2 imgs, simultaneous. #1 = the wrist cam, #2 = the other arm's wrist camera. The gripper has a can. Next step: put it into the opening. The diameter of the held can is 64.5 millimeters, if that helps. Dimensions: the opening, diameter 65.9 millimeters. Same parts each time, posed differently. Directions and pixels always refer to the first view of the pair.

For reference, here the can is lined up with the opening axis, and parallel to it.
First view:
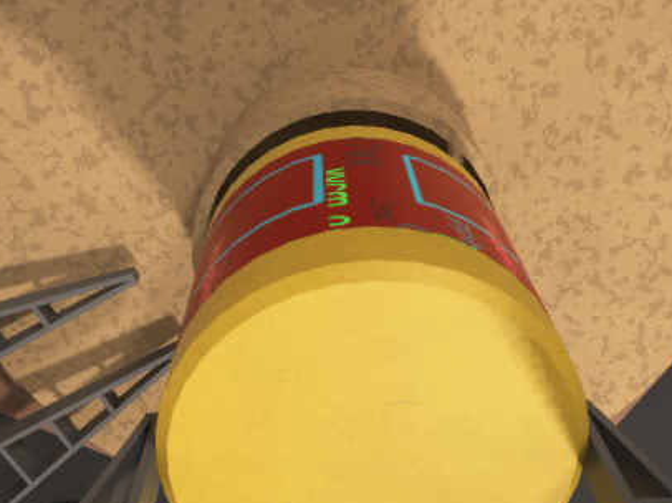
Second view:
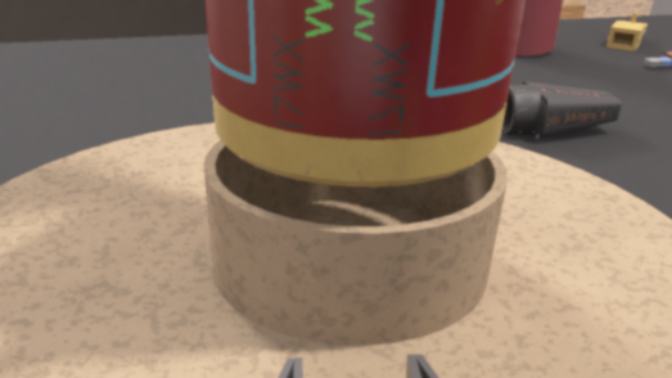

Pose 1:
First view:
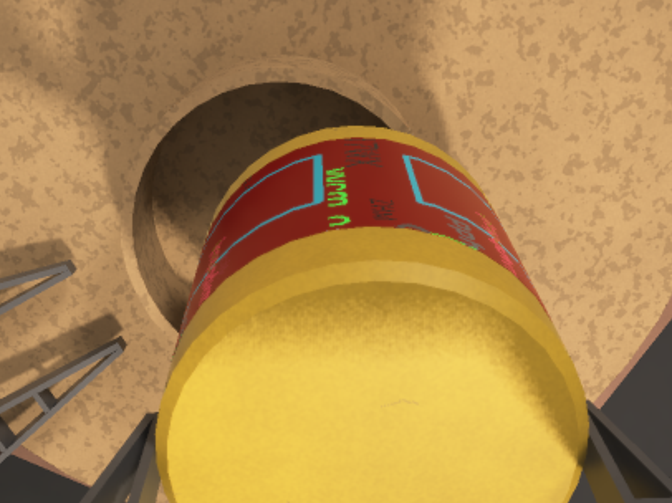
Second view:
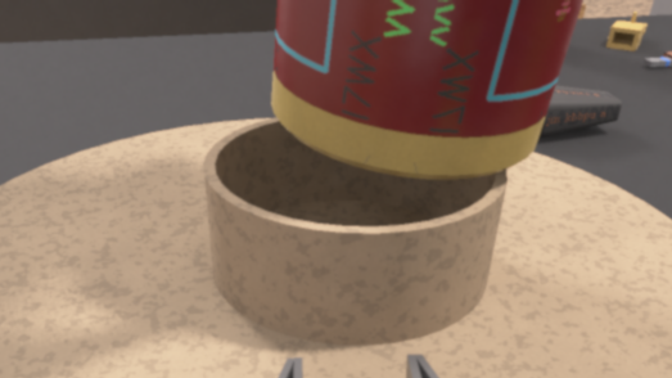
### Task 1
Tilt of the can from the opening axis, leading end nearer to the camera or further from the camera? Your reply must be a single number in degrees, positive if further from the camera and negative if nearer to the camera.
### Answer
-5.7

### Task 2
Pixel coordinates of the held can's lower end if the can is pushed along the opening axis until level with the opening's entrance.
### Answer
[351, 265]

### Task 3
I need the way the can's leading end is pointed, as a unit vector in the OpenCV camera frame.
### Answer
[-0.01, -0.54, 0.84]

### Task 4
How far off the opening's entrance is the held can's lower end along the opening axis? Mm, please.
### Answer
5.9 mm

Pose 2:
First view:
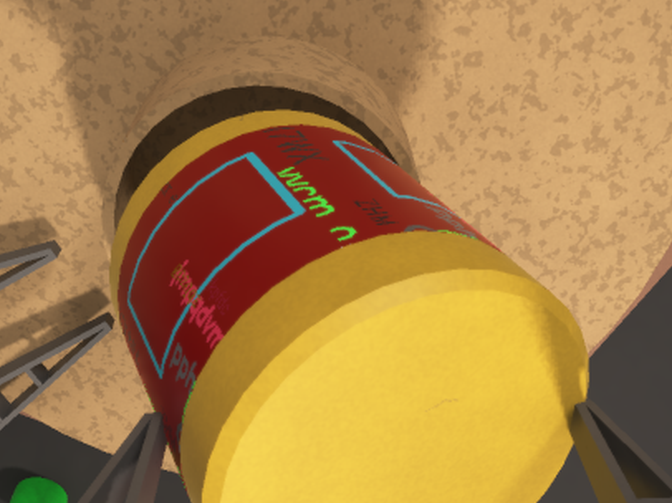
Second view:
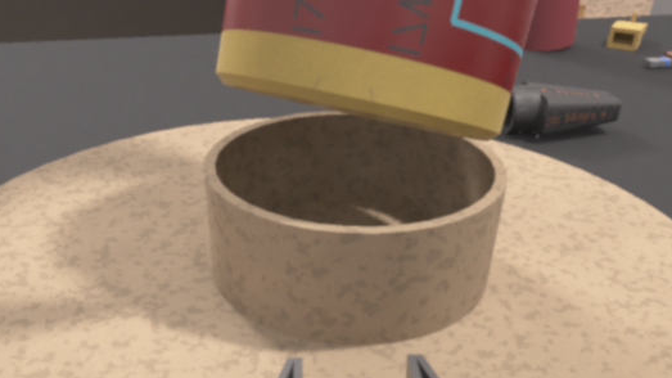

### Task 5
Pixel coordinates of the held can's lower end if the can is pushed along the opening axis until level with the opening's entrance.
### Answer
[265, 237]

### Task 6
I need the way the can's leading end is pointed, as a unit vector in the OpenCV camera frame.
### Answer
[-0.38, -0.57, 0.73]

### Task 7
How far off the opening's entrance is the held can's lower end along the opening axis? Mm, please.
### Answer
11.4 mm
